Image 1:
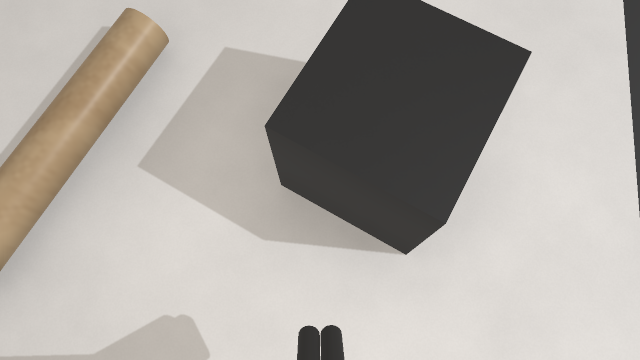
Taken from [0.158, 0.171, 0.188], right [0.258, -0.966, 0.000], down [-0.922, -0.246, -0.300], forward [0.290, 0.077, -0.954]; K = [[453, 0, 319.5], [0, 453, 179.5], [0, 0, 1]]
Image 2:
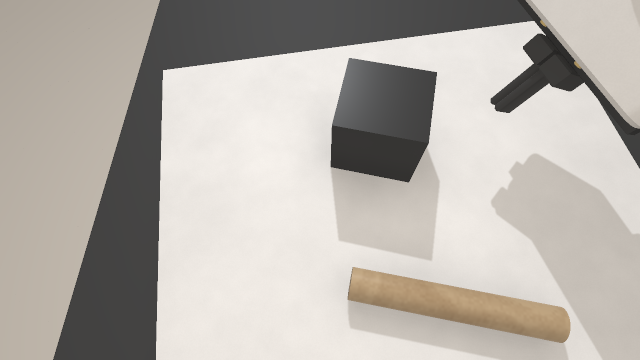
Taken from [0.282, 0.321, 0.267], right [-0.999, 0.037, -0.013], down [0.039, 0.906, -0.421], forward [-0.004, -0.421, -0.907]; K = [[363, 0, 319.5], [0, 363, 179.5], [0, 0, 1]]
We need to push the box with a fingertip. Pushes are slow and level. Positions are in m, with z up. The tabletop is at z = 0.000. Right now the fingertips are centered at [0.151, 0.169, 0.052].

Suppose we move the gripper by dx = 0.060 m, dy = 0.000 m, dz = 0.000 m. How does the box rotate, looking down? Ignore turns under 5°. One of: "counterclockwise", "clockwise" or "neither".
neither

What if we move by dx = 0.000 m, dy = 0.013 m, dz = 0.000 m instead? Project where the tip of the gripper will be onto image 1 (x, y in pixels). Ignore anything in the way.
[277, 338]

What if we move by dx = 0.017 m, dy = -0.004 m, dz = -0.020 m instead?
[344, 298]

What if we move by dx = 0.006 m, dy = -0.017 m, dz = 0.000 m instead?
[385, 343]

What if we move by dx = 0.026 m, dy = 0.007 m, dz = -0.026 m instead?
[321, 264]

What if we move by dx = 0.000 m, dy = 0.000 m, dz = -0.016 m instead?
[320, 347]

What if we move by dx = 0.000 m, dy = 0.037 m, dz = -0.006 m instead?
[202, 315]
